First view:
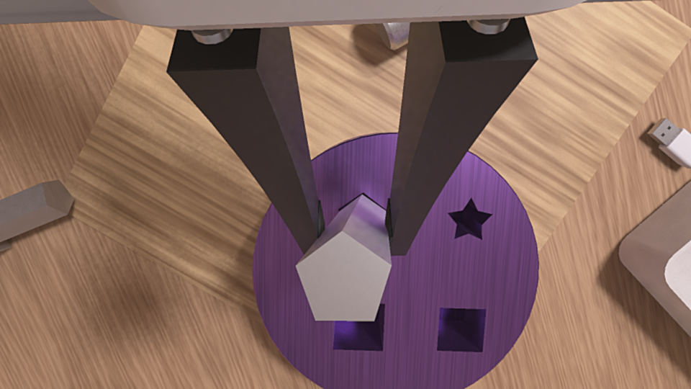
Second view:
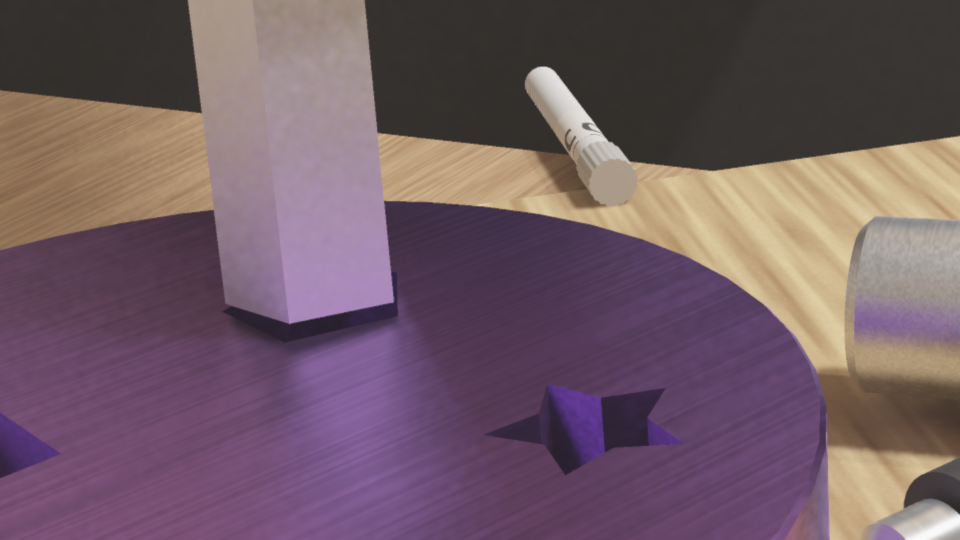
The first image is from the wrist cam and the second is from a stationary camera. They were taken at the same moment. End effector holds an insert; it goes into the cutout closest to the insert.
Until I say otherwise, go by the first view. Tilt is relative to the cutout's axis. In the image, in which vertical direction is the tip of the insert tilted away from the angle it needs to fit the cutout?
Down
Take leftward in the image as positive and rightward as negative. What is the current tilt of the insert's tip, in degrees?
-4°
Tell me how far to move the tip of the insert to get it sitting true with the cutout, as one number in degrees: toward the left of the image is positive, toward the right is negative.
4°
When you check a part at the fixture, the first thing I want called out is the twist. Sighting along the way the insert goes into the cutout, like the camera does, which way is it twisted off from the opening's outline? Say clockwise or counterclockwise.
counterclockwise
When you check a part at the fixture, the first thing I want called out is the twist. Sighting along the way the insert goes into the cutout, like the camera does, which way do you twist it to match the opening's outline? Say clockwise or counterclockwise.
clockwise
